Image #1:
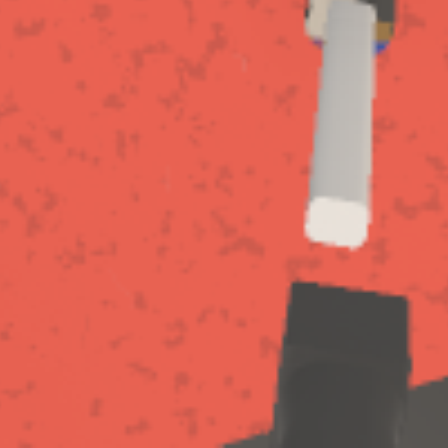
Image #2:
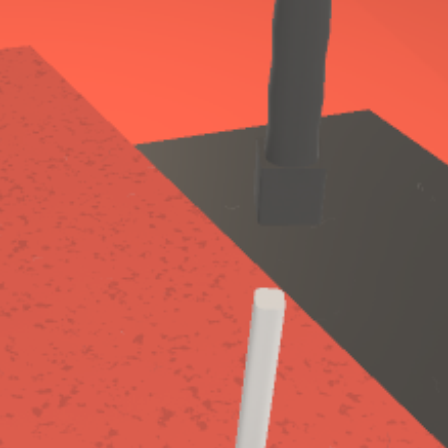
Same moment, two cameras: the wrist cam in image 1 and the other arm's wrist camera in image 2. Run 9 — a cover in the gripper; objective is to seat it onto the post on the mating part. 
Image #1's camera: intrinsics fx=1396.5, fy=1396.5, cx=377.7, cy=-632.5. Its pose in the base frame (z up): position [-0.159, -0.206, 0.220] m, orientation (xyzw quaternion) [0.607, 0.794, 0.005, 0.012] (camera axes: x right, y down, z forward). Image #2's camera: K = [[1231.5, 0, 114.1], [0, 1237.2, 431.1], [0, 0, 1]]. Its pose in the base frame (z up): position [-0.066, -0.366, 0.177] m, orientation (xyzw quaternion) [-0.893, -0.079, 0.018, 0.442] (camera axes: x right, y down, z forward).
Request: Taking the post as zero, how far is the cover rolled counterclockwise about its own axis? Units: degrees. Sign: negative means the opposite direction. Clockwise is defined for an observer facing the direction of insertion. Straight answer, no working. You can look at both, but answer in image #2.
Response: 1
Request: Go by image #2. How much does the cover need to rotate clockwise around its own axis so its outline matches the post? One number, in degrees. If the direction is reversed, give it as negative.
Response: 1
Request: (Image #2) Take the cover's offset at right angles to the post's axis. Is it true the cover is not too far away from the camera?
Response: No
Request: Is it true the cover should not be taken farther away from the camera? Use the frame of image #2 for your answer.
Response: Yes
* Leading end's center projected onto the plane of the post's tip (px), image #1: [349, 232]
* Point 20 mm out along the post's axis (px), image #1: [328, 357]
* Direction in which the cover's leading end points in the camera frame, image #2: [0.01, 0.79, 0.61]
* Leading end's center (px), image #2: [286, 208]
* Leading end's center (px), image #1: [343, 337]
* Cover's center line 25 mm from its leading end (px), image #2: [298, 54]
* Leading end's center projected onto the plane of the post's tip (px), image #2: [275, 294]
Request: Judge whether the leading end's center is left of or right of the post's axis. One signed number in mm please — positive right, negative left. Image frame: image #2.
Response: 1
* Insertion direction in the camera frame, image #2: [-0.04, 0.79, 0.61]
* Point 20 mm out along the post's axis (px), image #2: [284, 188]
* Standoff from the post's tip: 16 mm
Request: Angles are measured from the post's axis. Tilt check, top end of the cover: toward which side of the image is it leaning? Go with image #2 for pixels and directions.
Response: Left
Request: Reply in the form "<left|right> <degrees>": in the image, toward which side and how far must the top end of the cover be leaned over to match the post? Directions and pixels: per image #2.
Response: right 3
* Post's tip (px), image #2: [269, 298]
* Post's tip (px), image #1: [337, 222]
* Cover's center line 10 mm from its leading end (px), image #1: [340, 412]
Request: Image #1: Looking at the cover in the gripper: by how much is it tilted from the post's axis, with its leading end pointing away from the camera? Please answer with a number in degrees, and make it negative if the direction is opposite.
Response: 3
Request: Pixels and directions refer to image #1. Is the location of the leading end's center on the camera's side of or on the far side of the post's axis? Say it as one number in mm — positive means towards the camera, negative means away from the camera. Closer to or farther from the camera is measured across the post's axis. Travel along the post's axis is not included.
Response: -1
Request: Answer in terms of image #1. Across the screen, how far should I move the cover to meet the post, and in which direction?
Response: 1 mm to the left
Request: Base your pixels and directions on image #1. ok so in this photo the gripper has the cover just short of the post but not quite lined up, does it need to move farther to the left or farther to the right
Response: farther to the left
